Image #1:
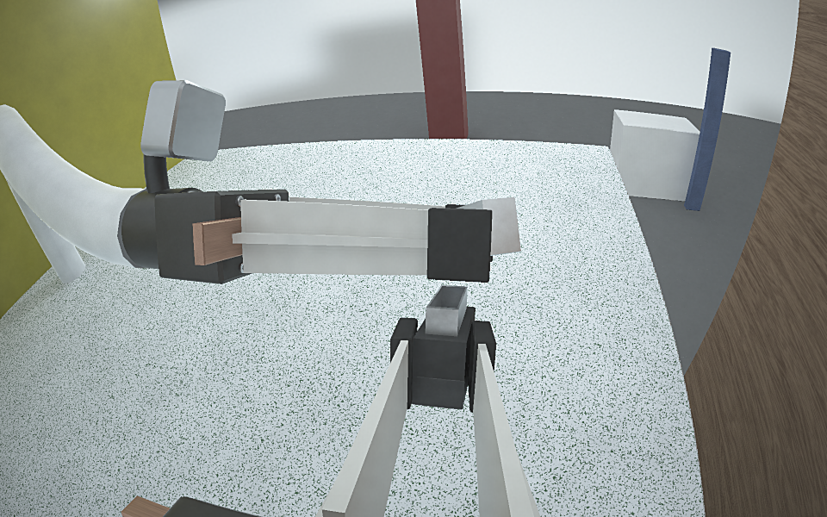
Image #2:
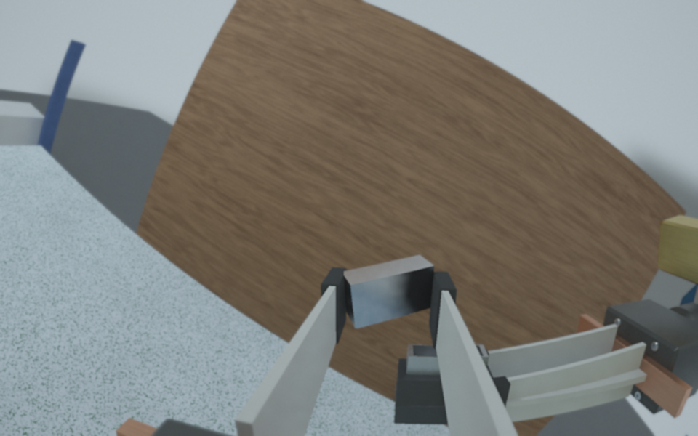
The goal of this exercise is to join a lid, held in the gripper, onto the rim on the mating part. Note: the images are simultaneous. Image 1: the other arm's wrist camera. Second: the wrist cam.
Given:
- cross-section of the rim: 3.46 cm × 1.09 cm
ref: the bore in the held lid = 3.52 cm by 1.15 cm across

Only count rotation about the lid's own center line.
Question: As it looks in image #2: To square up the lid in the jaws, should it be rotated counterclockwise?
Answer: no

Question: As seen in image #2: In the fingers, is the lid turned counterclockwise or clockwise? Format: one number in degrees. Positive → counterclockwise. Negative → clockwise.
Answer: 24

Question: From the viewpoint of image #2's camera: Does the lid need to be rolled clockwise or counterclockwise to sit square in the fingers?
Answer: clockwise
